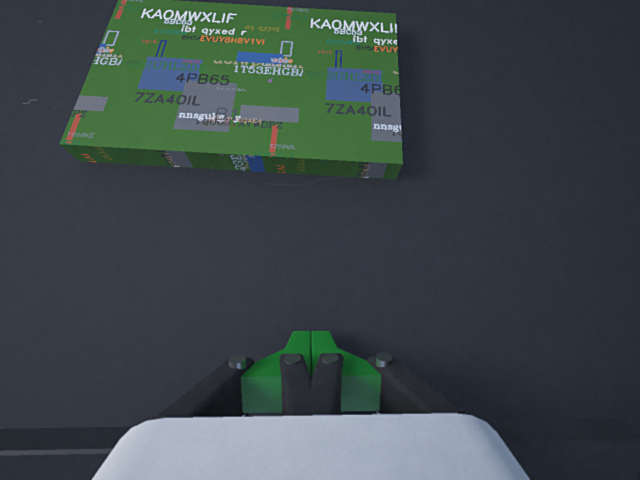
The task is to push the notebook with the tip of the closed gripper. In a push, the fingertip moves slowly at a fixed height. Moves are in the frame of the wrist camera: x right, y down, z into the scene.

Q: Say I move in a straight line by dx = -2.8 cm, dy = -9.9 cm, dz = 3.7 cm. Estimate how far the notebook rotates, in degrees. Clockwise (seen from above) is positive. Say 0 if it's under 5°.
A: 0

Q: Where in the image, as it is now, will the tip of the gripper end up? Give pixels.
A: (253, 103)

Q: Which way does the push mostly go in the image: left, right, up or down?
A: up

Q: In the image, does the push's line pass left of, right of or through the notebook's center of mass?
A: Through it

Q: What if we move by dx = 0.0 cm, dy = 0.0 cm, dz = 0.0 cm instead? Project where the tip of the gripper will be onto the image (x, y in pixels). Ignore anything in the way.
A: (311, 344)
